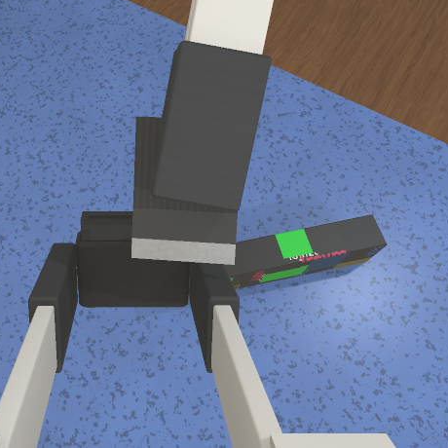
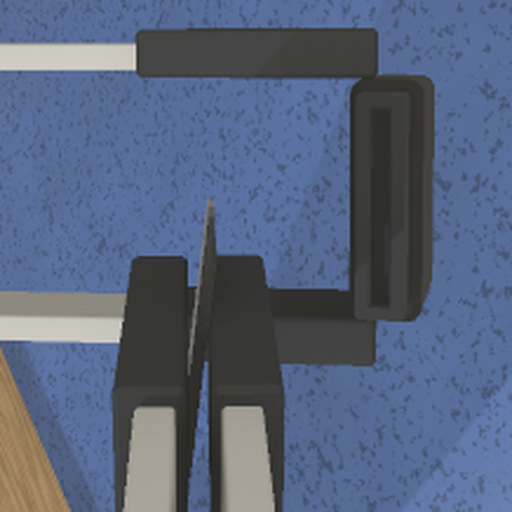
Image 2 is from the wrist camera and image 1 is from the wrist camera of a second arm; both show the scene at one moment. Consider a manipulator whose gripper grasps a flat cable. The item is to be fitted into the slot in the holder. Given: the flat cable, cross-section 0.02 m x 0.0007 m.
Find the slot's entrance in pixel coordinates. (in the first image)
(133, 216)
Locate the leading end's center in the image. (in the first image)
(182, 260)
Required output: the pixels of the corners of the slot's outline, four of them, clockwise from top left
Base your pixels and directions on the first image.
(88, 214), (177, 214), (178, 217), (87, 218)
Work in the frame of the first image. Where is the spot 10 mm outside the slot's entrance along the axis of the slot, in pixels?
(132, 176)
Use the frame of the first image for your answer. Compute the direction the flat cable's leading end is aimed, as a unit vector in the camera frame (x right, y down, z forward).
[-0.03, 0.99, 0.13]
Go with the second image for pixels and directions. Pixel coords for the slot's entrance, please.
(379, 208)
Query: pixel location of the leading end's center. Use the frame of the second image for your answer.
(200, 287)
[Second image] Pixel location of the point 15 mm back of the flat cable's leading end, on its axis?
(200, 326)
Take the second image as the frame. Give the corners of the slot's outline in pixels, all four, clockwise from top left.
(371, 109), (389, 110), (387, 306), (370, 305)
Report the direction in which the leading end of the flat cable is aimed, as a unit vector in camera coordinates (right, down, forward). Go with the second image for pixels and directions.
[-0.03, -0.11, 0.99]
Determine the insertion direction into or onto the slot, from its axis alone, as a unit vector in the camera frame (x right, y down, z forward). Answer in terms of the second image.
[0.25, -0.07, 0.97]
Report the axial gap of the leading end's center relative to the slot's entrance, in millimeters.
0.4 mm
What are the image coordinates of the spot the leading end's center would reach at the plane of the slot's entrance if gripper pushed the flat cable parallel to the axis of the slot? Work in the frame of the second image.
(201, 286)
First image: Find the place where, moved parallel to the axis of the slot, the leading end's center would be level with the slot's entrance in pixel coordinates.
(182, 262)
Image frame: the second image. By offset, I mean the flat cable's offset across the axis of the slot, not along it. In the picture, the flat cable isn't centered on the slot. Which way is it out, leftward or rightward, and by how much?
Leftward, 19.9 mm
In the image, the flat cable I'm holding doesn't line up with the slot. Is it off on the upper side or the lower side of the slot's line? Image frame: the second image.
lower
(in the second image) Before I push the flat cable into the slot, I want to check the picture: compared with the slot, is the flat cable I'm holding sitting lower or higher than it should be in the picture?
lower
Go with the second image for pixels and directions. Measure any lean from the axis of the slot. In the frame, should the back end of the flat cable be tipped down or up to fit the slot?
up
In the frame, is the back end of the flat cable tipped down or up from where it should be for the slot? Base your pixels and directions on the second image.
down
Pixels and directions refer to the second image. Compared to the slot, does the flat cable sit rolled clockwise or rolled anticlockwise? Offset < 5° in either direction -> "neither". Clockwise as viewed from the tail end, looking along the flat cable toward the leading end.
clockwise
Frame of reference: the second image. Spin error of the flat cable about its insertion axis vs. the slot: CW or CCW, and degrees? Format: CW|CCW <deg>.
CW 7
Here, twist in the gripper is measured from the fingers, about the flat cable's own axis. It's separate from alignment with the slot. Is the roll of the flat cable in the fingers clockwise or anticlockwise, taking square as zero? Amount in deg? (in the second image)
clockwise, 7°
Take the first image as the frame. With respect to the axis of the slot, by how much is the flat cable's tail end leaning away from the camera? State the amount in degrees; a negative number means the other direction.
16
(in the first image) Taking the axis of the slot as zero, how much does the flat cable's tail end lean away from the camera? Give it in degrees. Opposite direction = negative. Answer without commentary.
16
